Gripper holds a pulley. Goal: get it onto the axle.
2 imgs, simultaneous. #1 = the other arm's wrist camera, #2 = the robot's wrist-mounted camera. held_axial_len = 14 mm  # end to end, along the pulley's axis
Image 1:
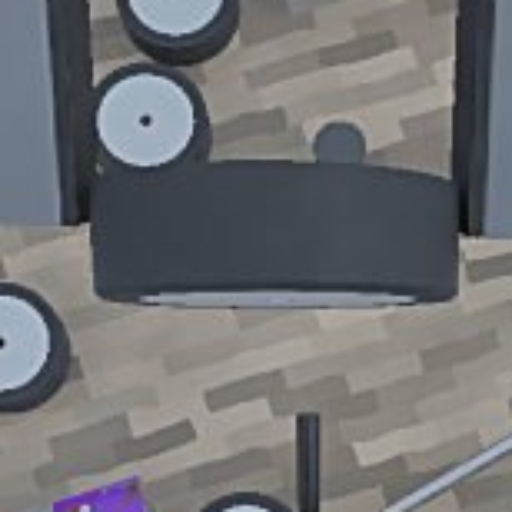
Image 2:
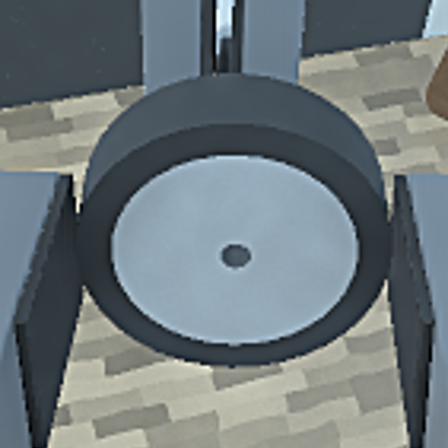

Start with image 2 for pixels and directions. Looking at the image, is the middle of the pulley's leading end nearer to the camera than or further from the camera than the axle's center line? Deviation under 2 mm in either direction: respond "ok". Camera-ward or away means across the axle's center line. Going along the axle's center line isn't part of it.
nearer
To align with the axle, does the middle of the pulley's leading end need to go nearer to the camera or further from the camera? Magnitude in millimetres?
further, 3.3 mm
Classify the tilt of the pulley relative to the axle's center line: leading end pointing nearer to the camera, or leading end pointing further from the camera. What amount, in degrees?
nearer, 8.9°
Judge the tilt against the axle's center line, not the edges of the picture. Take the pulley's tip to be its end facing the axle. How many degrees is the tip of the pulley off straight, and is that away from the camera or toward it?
8.9°, toward the camera
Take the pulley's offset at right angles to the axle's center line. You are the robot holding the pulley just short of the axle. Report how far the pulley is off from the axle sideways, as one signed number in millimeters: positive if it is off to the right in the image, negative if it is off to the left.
+3.5 mm
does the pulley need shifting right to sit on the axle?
no
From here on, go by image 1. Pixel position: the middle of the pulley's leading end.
(279, 300)
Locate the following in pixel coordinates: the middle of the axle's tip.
(308, 414)
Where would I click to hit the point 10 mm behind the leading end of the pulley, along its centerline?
(276, 220)
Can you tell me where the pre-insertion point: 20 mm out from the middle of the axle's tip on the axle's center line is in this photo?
(308, 263)
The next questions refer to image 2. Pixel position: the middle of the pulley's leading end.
(235, 200)
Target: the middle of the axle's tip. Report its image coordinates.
(216, 172)
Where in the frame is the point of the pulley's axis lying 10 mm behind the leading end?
(235, 240)
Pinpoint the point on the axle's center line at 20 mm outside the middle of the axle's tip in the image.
(211, 230)
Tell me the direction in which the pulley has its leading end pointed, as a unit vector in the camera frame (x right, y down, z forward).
[-0.07, -0.68, 0.73]
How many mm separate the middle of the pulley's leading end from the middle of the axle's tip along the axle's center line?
15.5 mm
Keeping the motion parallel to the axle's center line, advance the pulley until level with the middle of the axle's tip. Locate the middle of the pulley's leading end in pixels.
(238, 157)
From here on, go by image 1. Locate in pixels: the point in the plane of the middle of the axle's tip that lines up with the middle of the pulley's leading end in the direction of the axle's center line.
(280, 418)
